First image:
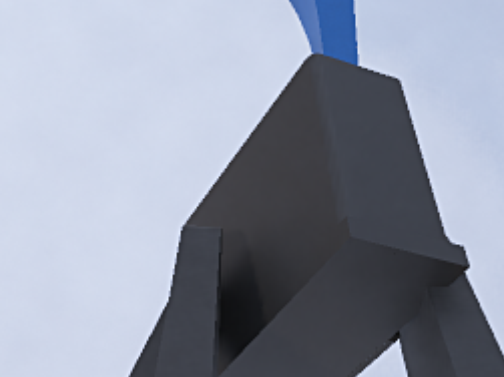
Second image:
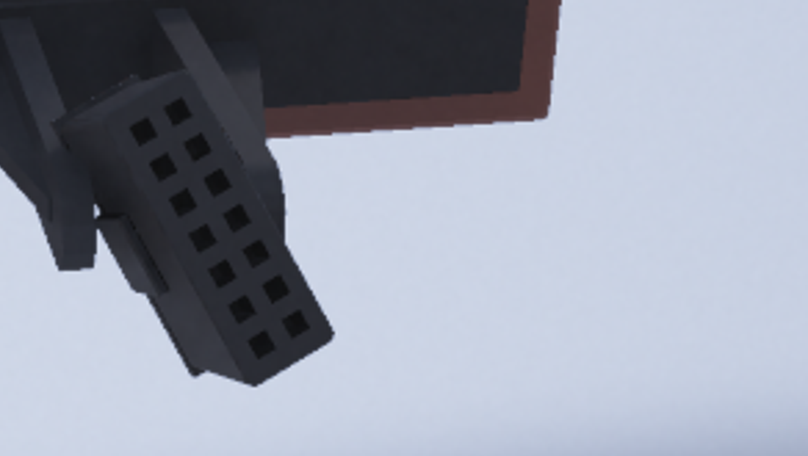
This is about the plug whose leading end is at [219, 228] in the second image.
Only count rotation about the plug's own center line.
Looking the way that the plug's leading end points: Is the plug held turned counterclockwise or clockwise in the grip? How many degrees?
26° clockwise
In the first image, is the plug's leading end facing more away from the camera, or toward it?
Away
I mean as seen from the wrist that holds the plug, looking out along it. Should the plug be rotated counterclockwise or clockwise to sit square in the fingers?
Counterclockwise
